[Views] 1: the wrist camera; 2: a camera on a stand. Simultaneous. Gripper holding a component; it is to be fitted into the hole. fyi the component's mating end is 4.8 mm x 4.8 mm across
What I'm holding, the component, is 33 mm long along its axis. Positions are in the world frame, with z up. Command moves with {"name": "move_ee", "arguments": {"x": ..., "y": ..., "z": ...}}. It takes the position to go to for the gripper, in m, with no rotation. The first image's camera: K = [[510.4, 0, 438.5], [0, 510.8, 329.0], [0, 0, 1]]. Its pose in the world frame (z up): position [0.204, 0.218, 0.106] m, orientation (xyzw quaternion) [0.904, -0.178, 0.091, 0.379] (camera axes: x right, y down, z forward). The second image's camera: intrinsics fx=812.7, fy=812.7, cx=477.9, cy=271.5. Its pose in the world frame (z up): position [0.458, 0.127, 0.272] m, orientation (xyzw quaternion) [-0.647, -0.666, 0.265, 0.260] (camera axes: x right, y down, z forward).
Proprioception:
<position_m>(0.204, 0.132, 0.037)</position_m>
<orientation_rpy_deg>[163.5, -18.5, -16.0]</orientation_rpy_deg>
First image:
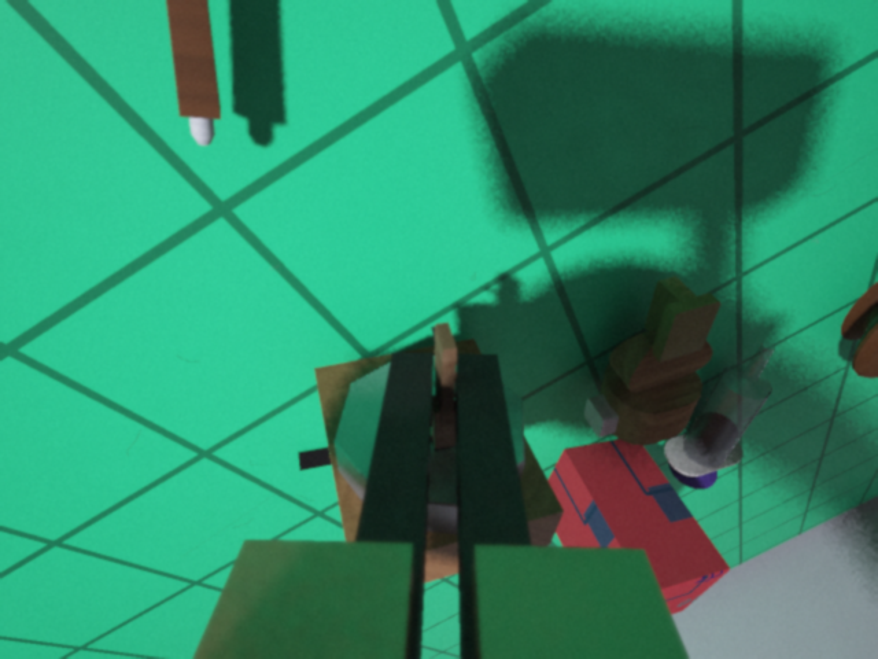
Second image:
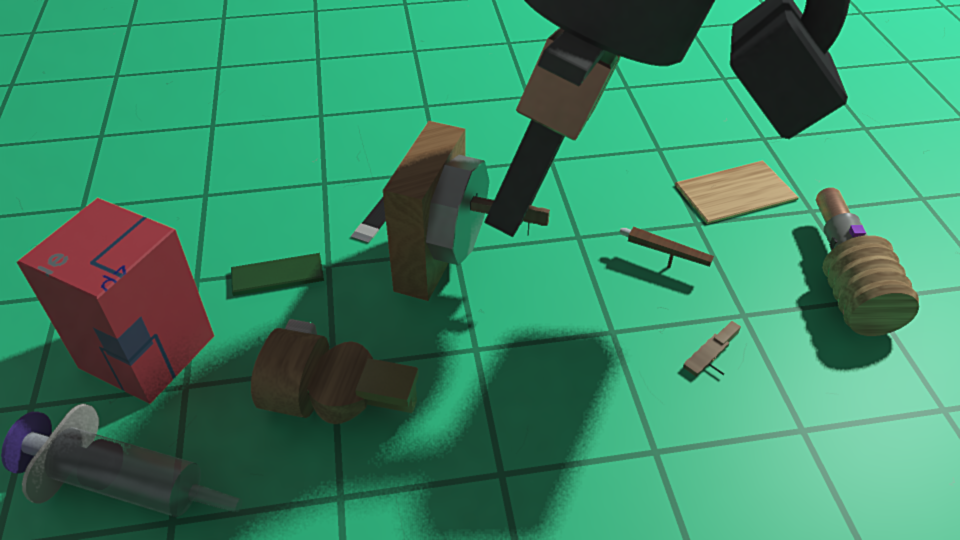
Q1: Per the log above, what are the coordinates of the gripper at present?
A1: (0.204, 0.132, 0.037)
